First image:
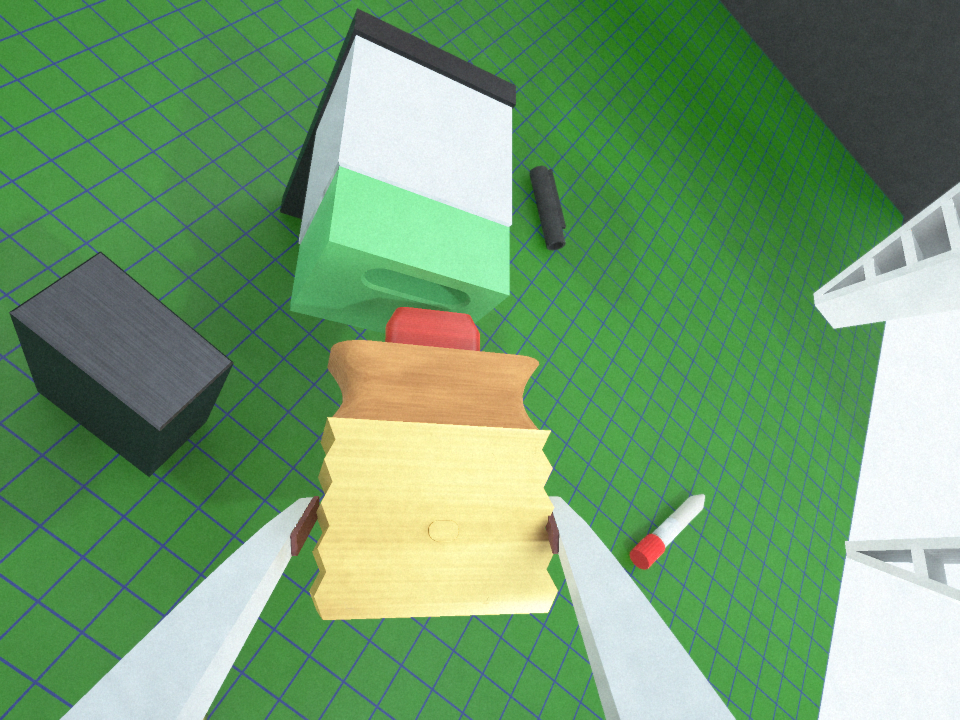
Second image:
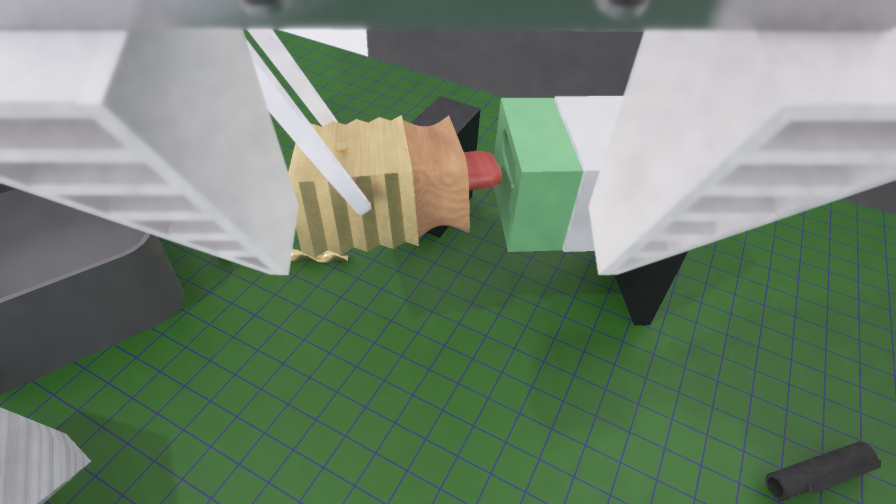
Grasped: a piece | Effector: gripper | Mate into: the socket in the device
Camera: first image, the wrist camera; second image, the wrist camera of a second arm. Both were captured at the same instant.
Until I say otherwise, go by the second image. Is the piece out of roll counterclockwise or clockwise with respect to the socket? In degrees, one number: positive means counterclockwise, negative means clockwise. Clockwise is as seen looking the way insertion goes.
12.1
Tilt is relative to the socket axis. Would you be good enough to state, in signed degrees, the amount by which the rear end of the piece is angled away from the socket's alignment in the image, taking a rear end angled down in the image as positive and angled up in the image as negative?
+4.7°
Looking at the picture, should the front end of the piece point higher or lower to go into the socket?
lower
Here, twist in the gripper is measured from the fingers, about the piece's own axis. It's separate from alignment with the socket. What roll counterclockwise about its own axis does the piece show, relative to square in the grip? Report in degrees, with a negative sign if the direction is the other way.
-15.6
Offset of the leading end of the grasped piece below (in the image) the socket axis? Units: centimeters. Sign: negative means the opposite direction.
0.41
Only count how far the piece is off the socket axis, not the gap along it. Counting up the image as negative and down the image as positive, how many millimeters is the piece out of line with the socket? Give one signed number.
+4.1 mm
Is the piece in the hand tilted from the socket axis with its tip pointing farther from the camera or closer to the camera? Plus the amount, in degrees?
0.9° farther
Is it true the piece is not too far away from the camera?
Yes
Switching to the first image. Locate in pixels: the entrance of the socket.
(417, 290)
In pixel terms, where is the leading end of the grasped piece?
(433, 313)
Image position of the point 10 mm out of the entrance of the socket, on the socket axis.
(415, 320)
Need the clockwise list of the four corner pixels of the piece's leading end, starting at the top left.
(397, 305), (472, 314), (467, 321), (394, 313)
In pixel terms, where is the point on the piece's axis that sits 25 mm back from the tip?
(432, 395)
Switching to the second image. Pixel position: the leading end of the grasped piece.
(496, 167)
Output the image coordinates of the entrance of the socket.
(508, 157)
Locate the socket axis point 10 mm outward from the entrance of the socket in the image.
(485, 158)
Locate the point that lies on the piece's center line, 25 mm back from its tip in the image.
(438, 173)
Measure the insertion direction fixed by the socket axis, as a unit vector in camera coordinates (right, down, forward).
[1.00, -0.03, 0.09]
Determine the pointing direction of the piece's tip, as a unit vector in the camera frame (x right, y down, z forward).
[0.99, -0.11, 0.09]
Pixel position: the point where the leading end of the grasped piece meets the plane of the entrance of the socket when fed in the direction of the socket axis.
(510, 167)
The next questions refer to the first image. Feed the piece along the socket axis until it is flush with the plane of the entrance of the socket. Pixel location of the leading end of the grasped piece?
(434, 296)
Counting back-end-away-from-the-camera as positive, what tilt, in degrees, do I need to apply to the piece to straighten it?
-4.3 degrees
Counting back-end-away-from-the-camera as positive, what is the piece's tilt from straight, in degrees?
4.3 degrees
